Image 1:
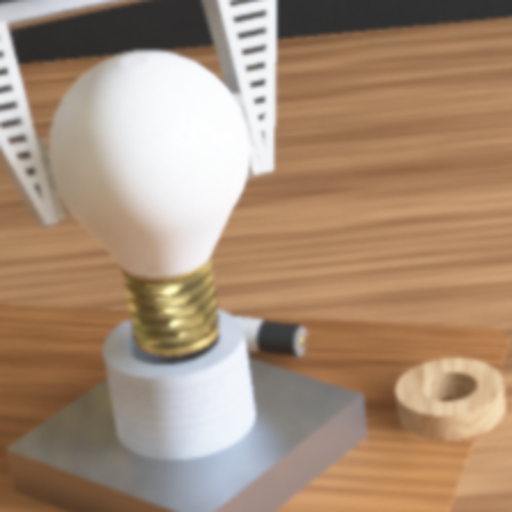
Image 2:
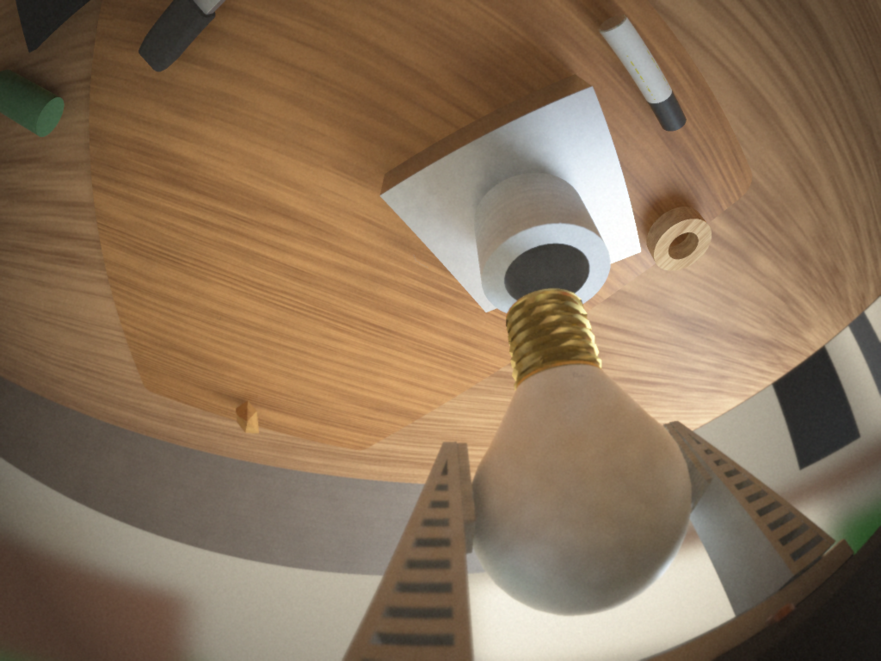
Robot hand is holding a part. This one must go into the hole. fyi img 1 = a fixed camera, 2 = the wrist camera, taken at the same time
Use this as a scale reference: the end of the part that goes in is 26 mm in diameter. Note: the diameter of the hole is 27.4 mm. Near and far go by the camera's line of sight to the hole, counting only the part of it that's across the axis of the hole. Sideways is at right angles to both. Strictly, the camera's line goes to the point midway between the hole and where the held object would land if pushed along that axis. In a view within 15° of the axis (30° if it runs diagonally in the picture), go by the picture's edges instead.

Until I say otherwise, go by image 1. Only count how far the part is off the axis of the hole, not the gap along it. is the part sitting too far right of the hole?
yes
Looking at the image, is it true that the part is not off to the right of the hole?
No
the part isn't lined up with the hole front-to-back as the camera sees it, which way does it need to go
back, away from the camera
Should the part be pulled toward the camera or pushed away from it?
pushed
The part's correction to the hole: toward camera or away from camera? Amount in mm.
Away from camera, 9 mm.
